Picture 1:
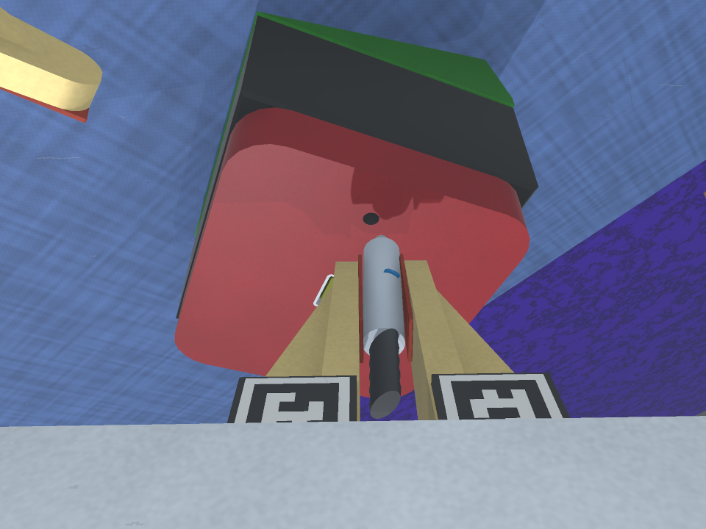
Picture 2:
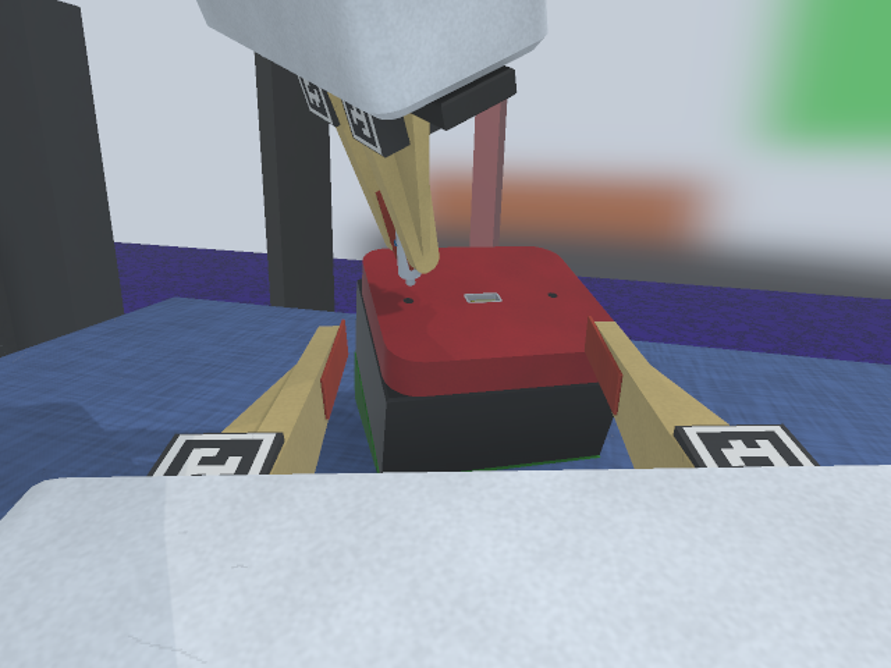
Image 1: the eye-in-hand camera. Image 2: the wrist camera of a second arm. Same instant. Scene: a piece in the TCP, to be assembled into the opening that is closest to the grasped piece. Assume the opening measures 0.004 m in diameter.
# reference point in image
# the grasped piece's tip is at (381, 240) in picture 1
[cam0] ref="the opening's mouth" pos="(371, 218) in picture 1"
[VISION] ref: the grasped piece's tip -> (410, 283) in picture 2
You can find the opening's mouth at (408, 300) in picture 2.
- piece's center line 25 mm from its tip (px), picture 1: (382, 310)
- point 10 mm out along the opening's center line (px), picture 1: (372, 247)
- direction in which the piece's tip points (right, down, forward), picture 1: [0.02, -0.61, 0.79]
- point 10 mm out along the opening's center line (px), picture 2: (410, 277)
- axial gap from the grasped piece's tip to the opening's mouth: 0.58 cm
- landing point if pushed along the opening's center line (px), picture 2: (409, 296)
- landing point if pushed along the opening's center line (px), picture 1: (380, 224)
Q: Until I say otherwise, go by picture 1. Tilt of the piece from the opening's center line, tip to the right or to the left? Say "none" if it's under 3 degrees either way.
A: none
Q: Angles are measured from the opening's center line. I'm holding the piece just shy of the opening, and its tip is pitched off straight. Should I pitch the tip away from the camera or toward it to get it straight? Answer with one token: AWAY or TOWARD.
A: TOWARD
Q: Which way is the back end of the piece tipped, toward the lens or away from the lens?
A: Toward the lens
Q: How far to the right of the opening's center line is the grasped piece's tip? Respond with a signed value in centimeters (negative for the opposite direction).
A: 0.22
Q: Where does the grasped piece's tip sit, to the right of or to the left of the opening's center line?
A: right
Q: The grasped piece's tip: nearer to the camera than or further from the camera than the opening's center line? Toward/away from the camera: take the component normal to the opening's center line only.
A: further
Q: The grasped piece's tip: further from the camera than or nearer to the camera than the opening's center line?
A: further
